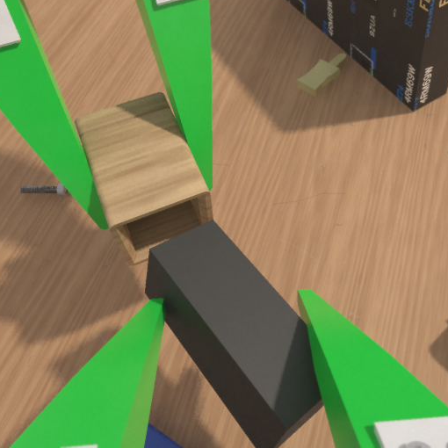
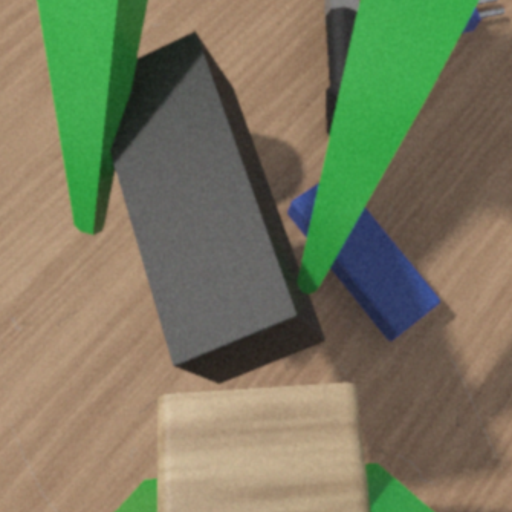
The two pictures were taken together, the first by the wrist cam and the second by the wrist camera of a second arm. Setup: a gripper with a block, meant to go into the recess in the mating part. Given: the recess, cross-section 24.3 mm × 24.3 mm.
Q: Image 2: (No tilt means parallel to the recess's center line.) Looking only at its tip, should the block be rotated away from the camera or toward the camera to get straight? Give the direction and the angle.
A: Toward the camera, 4.5°
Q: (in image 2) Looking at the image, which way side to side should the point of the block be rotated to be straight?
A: Left
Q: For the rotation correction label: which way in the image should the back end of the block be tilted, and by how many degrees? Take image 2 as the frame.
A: Right, 14.7°
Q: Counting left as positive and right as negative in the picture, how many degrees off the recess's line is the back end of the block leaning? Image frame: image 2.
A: 14.7°
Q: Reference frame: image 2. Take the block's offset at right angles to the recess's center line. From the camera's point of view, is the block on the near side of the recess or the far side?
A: The near side.
